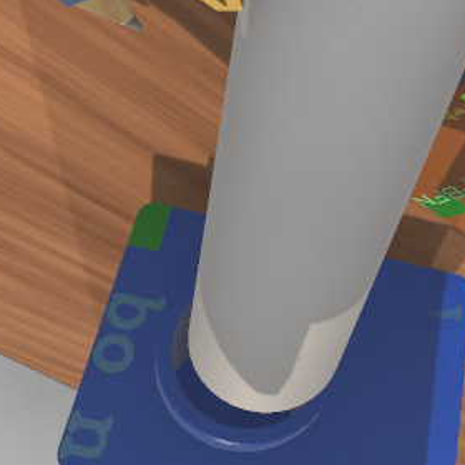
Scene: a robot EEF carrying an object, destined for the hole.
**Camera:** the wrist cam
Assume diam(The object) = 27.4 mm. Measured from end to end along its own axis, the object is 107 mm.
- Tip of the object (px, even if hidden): (265, 341)
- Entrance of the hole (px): (251, 347)
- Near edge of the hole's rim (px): (220, 423)
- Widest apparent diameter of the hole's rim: 156 px
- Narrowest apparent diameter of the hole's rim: 153 px
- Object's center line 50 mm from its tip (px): (312, 176)
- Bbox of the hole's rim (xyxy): [172, 274, 327, 428]
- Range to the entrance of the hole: 17.4 cm
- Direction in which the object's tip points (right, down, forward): [-0.23, 0.66, 0.71]
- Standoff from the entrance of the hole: 0.0041 m
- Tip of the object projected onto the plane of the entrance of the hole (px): (262, 347)
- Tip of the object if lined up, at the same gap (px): (253, 341)
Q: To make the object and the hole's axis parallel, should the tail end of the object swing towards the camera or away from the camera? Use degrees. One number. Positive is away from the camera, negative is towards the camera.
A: -10
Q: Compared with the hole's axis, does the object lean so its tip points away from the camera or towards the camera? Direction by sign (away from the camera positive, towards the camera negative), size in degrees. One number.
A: -10
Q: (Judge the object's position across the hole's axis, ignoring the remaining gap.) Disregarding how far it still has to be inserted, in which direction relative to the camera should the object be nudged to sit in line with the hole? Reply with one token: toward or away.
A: toward
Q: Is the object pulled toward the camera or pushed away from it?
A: pushed
